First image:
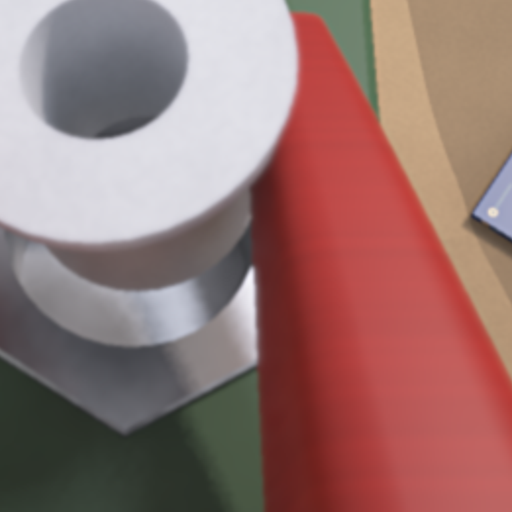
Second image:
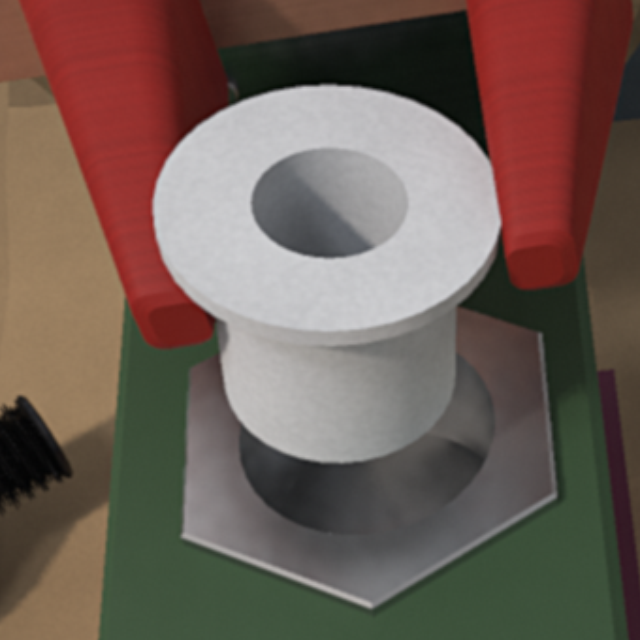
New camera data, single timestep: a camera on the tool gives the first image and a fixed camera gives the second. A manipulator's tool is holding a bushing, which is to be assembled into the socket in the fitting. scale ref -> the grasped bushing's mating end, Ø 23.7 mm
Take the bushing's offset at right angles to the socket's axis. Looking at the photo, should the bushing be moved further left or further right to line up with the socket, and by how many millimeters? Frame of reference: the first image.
Further left, 1.1 mm

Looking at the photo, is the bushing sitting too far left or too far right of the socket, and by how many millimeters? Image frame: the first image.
Too far right, 1.1 mm

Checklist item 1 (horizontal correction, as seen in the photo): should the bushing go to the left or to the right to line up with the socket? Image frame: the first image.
Left

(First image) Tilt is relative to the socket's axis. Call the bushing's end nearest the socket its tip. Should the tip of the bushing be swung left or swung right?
It should be swung left.

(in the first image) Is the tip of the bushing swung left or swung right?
It's swung right.
